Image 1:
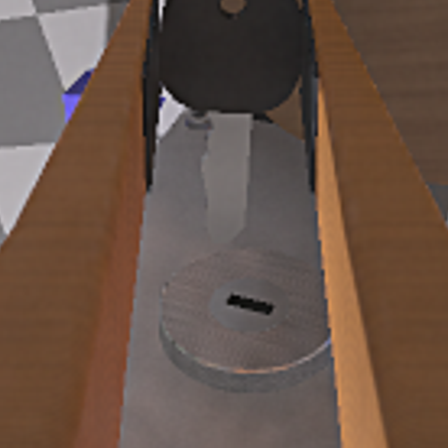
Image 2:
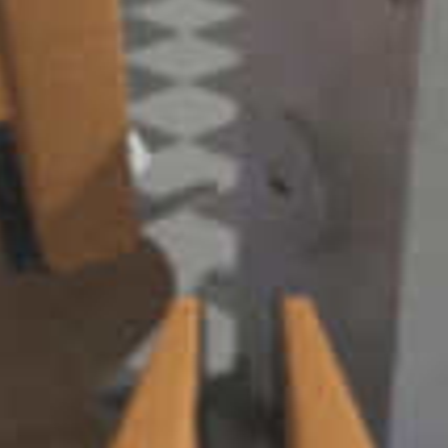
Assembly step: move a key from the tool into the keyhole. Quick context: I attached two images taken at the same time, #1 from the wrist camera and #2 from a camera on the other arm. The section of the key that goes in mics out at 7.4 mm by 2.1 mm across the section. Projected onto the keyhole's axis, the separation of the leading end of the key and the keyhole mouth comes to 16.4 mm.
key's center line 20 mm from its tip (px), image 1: (226, 122)
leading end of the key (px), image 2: (215, 185)
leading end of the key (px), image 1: (220, 239)

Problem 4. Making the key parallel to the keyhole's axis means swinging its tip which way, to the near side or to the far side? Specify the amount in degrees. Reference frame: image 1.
far side, 8 degrees

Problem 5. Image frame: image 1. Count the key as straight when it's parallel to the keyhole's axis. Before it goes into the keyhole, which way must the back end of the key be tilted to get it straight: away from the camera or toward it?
The back end must be tilted 8° toward the camera.
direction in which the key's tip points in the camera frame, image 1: [-0.05, 0.96, 0.29]

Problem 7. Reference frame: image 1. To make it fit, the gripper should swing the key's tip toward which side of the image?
Right

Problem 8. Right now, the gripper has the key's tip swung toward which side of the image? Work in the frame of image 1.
Left
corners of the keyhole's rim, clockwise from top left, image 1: (230, 294), (275, 305), (270, 315), (224, 304)
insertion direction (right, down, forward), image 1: [0.00, 0.91, 0.41]
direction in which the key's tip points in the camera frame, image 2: [0.87, -0.36, 0.35]
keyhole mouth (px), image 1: (249, 304)

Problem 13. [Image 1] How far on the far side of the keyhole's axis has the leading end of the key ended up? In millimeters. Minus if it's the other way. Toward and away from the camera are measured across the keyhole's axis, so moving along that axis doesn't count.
-4.2

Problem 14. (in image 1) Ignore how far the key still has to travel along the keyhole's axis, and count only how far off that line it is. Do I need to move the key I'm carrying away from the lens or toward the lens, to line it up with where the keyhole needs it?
I need to move it away from the lens.
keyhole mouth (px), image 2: (279, 187)
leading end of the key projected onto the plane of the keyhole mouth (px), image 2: (288, 168)

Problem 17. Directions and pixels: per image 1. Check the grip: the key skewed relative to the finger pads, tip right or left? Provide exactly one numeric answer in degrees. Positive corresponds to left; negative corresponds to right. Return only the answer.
3
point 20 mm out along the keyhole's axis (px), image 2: (191, 208)
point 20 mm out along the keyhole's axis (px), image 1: (250, 204)
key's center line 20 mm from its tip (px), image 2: (122, 220)
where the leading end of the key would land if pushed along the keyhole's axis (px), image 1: (220, 322)
